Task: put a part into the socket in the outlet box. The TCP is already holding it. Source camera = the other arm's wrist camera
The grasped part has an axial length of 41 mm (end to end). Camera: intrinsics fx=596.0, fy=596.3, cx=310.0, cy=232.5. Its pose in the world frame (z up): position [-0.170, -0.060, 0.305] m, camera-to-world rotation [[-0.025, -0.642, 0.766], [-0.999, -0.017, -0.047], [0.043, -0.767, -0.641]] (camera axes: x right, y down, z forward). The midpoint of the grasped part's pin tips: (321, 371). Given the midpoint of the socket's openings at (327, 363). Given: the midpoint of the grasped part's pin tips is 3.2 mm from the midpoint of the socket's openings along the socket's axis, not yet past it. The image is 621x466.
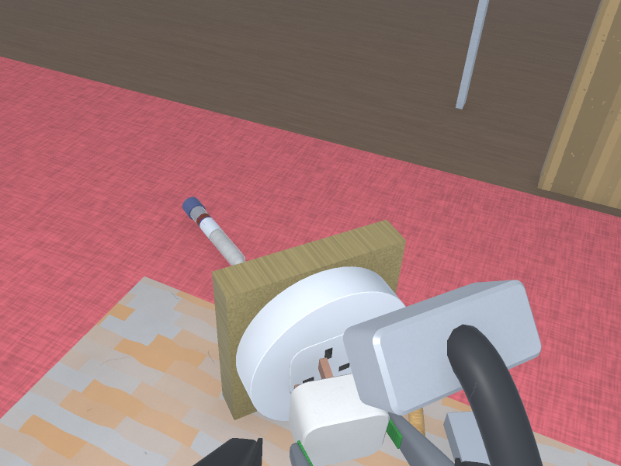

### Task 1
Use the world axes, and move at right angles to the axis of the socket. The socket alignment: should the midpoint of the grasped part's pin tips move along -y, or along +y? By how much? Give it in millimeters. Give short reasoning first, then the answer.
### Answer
Move right ≈ 5.2 mm, along [0.40, -0.84, 0.38]
Move to the far side ≈ 2.0 mm, along [0.16, -0.34, -0.93]
y: 5.2 × -0.84 + 2.0 × -0.34 = -5.0 mm
Final answer: -y, 5.0 mm
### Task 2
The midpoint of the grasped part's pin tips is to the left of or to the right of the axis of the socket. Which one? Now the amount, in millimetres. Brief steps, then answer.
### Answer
Leading end at (321, 371), socket at (327, 363)
Gap along the axis ≈ 3.2 mm
Pushed straight in, it lands at (318, 366)
Its miss has a component of 9.9 px left
Scale that way ≈ 1.91 px/mm
Offset = 9.9 / 1.91 = 5.2 mm
Final answer: Left, 5.2 mm
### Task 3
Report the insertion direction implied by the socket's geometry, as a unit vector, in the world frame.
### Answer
[0.90, 0.43, 0.00]
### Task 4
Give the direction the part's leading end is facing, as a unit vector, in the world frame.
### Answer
[0.97, 0.24, 0.02]
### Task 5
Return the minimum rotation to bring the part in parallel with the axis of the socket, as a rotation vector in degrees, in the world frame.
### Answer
[0, 1, 12]
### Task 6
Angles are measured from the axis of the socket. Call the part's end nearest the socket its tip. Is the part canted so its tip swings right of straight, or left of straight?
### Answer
Right
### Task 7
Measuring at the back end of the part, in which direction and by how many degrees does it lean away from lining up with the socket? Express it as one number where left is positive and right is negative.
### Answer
+11°
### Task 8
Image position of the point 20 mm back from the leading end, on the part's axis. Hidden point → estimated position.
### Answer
(331, 403)
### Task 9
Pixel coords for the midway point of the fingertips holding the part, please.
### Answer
(339, 428)
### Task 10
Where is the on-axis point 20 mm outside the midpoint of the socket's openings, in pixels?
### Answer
(346, 392)
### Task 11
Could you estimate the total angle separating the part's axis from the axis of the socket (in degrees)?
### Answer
12 degrees
